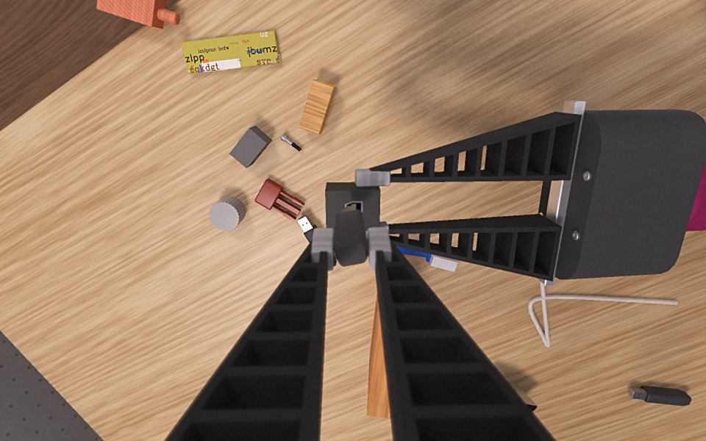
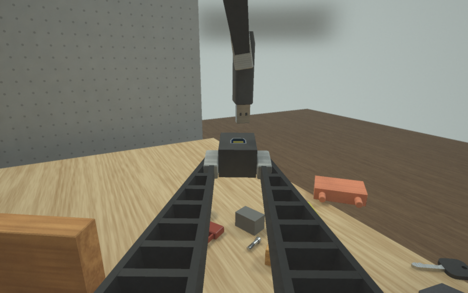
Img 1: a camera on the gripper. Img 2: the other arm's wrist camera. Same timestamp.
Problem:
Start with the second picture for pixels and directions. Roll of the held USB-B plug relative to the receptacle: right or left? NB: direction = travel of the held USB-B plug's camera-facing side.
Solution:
Right
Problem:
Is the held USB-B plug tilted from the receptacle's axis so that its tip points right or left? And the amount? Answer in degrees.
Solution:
0°
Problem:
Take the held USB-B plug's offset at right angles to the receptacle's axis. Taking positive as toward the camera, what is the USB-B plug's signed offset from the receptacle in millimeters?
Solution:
-2 mm
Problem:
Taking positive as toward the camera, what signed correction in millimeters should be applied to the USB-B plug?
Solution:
+2 mm
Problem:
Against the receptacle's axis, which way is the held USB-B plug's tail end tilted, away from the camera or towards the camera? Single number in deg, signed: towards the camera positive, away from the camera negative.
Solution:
0
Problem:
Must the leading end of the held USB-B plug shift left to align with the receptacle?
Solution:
Yes
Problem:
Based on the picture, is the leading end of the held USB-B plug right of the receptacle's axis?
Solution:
Yes
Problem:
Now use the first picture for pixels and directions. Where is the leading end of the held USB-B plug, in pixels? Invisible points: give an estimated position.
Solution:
(349, 213)
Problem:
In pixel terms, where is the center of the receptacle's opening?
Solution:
(353, 210)
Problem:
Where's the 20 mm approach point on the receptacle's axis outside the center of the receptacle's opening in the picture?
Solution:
(354, 222)
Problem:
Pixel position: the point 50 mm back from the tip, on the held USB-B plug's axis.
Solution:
(351, 253)
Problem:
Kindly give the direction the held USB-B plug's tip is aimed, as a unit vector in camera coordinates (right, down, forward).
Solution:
[-0.02, -0.32, 0.95]
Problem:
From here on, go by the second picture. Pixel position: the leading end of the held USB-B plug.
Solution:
(241, 121)
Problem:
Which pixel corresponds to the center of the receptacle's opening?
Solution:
(238, 140)
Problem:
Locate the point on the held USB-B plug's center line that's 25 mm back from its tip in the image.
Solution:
(242, 80)
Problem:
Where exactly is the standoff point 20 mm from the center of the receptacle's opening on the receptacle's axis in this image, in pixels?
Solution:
(238, 109)
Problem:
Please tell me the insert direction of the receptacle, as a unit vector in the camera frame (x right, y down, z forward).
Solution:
[-0.01, 0.92, 0.39]
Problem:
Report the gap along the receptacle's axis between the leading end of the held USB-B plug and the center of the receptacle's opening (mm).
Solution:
12 mm
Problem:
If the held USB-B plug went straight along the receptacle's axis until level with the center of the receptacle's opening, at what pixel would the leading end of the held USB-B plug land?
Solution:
(241, 139)
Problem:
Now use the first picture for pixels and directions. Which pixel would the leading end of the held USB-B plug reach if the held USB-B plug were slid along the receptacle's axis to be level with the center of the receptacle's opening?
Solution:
(349, 206)
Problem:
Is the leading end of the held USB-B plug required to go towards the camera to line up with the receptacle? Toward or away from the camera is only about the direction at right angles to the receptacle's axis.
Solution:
No
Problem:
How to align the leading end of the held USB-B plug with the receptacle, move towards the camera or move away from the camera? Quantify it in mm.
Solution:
Away, 2 mm
